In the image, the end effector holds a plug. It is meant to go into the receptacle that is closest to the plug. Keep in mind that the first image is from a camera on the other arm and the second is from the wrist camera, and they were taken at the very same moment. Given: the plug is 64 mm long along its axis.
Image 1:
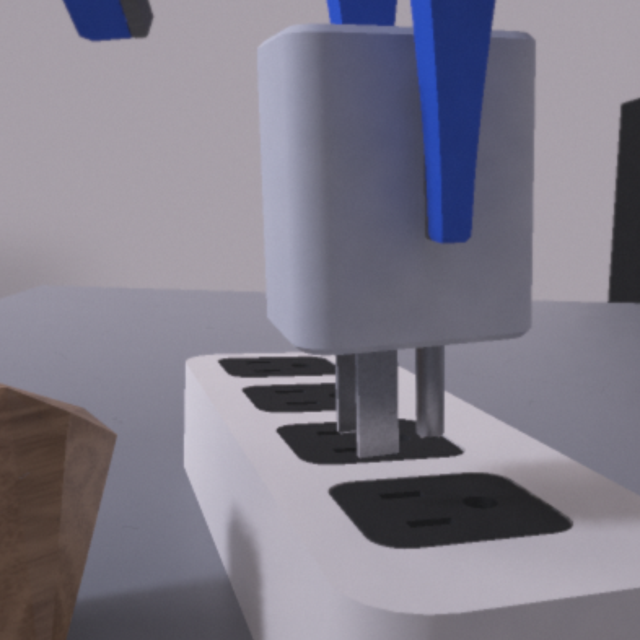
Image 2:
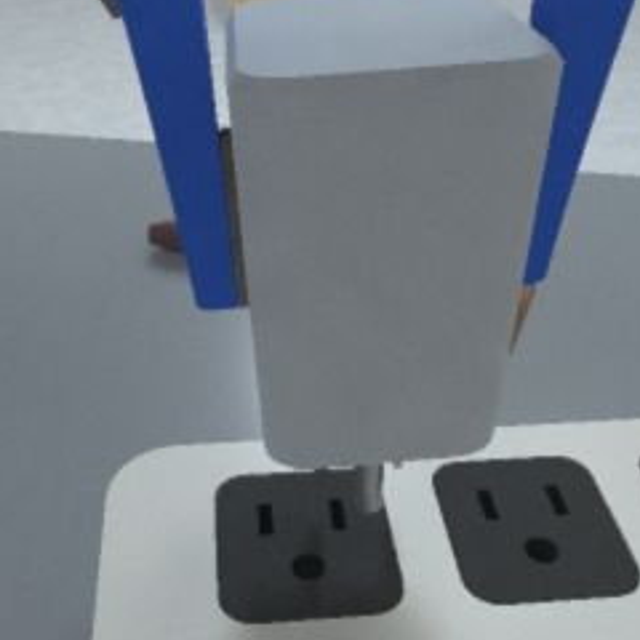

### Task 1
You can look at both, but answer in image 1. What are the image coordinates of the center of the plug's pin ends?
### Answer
[396, 439]
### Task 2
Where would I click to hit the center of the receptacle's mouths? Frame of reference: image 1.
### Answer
[446, 505]
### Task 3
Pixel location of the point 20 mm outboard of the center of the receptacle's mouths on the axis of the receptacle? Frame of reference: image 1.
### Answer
[452, 379]
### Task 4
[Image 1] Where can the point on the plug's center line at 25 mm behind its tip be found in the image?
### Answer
[394, 289]
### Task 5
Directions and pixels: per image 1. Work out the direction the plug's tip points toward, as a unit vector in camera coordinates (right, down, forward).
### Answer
[0.01, 0.98, 0.18]
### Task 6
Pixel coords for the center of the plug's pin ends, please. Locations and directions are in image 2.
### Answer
[362, 481]
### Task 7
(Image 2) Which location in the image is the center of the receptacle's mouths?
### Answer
[304, 539]
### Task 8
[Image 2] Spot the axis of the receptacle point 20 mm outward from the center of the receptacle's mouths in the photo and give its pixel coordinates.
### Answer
[307, 454]
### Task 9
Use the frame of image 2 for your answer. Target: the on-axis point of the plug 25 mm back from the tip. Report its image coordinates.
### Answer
[365, 350]
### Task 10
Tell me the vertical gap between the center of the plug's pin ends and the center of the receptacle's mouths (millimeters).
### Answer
8.2
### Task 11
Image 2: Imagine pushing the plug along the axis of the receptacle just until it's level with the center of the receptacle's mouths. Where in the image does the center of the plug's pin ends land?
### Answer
[358, 513]
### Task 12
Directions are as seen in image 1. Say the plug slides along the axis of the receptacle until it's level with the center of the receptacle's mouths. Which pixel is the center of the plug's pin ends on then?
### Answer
[394, 487]
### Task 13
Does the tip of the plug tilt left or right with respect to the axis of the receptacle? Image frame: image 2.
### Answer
Right
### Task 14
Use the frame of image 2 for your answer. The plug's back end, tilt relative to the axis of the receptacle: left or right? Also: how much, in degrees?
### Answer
4 degrees left
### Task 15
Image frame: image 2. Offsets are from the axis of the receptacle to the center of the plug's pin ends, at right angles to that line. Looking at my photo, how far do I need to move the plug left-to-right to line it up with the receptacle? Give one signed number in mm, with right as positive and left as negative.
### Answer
-9.0 mm
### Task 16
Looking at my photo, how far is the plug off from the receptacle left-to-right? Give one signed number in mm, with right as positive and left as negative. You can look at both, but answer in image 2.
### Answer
+9.0 mm
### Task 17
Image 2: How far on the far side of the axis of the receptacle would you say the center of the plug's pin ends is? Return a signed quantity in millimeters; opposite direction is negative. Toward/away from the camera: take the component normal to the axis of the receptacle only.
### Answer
+6.8
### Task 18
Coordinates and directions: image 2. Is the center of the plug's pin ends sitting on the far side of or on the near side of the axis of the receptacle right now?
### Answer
Far side
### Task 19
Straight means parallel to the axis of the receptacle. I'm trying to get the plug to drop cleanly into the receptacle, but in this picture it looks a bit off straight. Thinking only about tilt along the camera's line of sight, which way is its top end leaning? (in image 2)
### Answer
Away from the camera
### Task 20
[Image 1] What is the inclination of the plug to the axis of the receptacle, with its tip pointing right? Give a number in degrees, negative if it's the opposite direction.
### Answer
+3
